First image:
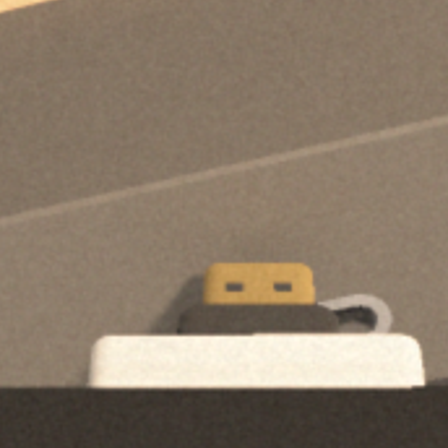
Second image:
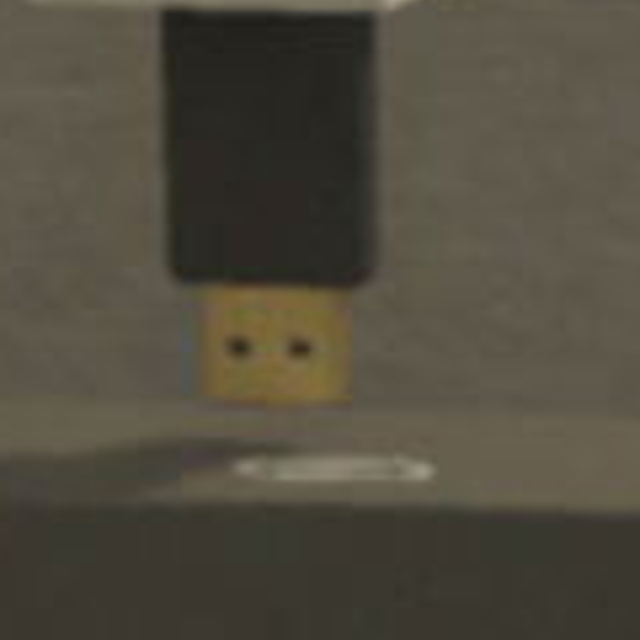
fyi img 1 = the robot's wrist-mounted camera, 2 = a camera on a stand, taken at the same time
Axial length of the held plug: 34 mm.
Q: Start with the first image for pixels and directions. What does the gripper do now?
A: Tilt the held plug's rear end 2 degrees right, pivoting on its tip. Roll it 14 degrees counterclockwise, as seen from its rear end. Move the held plug 5 mm right and 7 mm to the far side. Then push it straight in.
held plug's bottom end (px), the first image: [258, 274]
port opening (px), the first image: [323, 328]
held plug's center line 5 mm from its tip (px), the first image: [258, 314]
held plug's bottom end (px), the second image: [276, 401]
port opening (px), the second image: [333, 470]
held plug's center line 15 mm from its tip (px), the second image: [270, 139]
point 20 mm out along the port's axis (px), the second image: [338, 111]
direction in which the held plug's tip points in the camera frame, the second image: [0.00, 0.96, 0.27]
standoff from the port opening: 2 mm
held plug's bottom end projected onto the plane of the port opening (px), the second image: [276, 437]
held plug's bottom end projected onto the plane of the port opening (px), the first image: [257, 258]
